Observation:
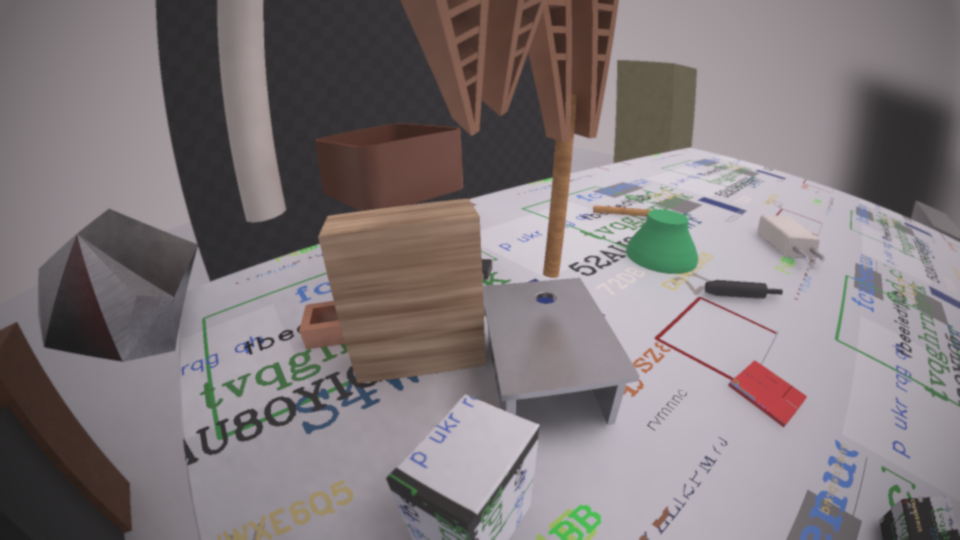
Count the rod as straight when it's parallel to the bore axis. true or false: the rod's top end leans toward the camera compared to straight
false
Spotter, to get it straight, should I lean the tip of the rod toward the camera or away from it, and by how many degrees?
Away from the camera, 9.3°
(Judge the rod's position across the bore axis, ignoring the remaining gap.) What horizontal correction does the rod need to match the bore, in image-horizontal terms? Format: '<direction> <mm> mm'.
left 1.6 mm
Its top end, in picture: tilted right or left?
right
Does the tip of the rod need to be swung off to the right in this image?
Yes.
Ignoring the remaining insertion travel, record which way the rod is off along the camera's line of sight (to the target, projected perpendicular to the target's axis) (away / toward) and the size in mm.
Toward, 2.5 mm
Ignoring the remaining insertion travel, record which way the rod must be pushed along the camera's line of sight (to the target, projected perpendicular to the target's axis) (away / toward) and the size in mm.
Away, 2.5 mm
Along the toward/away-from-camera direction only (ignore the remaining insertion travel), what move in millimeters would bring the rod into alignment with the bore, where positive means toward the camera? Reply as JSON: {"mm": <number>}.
{"mm": -2.5}
